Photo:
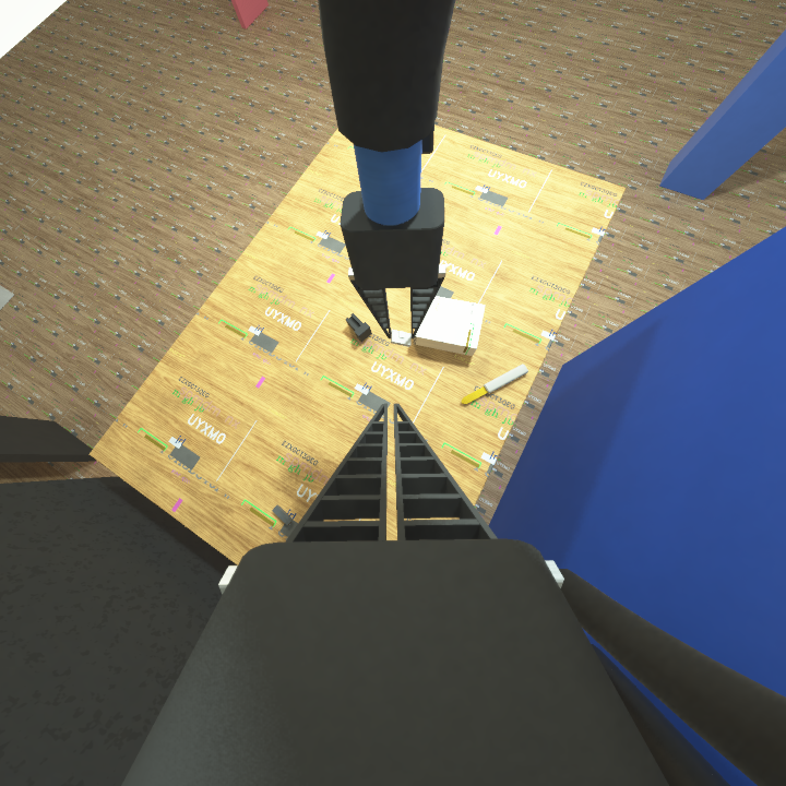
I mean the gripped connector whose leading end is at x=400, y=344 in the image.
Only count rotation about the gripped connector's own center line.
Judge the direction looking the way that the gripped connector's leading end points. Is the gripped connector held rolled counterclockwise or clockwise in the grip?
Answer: Counterclockwise

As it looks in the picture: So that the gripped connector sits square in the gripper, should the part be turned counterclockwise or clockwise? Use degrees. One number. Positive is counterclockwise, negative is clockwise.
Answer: 26

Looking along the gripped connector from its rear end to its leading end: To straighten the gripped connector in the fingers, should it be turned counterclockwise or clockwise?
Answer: Clockwise
